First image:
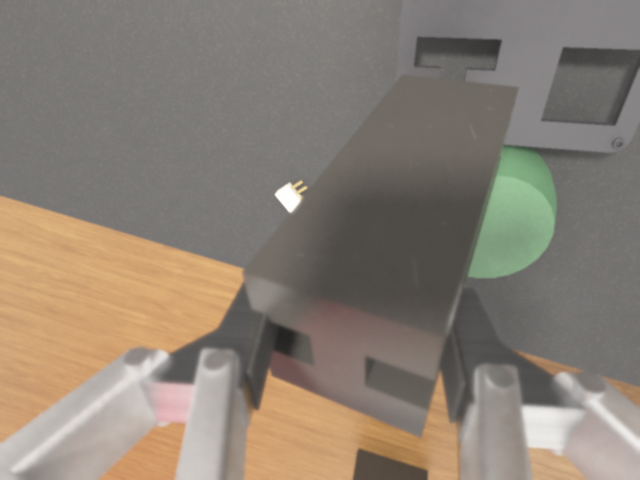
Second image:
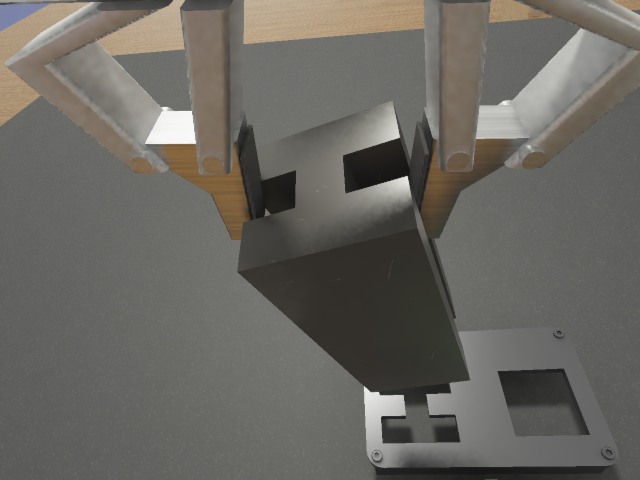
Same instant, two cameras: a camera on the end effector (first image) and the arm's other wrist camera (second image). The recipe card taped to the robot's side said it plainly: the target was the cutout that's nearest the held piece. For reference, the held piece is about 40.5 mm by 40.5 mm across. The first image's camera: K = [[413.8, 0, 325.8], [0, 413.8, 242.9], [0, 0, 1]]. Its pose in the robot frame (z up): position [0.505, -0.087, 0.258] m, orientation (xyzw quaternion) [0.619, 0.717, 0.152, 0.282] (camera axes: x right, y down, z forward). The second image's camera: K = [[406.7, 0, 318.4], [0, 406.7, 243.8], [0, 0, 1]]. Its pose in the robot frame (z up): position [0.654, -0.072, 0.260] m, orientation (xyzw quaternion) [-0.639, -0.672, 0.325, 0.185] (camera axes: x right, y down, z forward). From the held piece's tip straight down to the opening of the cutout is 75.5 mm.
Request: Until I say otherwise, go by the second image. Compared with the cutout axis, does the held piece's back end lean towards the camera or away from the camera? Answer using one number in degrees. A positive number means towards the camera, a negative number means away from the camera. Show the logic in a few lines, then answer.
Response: Tip at (411, 339)
50 mm back along its center line: (381, 288)
If it were straight, that would be at (411, 267)
The difference has a component of 18.9 px towards the camera
At about 2.29 px/mm, that's 18.9 / 2.29 = 8.3 mm
Its back end leans asin(8.3 / 50) = 10° that way, so its tip points away from the camera
=> 10

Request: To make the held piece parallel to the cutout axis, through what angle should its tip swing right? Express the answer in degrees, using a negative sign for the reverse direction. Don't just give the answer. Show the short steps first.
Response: Tip at (411, 339)
50 mm back along its center line: (381, 288)
If it were straight, that would be at (411, 267)
The difference has a component of 28.8 px left
At about 2.94 px/mm, that's 28.8 / 2.94 = 9.8 mm
Its back end leans asin(9.8 / 50) = 11° that way, so its tip points right
=> -11

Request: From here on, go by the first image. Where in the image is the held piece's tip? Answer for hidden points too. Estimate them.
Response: (449, 133)

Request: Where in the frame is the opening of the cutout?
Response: (451, 80)

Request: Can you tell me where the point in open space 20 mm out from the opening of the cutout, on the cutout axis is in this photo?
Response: (452, 91)

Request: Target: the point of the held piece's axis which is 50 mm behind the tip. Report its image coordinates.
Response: (412, 208)

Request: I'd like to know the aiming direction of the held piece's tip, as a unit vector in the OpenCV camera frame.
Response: [0.42, -0.64, 0.65]

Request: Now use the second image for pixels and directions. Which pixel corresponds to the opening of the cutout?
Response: (416, 404)

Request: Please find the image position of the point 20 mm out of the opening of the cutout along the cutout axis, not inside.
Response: (416, 390)

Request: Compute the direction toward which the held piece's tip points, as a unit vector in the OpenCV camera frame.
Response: [0.38, 0.53, 0.76]

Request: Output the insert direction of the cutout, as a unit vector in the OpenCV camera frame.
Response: [0.17, 0.67, 0.72]

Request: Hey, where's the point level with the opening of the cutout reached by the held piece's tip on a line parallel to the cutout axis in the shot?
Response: (412, 406)

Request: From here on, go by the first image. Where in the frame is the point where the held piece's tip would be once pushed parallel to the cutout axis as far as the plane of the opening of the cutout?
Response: (446, 82)

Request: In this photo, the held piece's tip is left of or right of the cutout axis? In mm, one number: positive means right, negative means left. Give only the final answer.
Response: -2.4

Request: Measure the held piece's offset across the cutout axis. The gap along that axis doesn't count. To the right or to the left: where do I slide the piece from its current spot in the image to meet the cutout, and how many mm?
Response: To the right, 2.4 mm
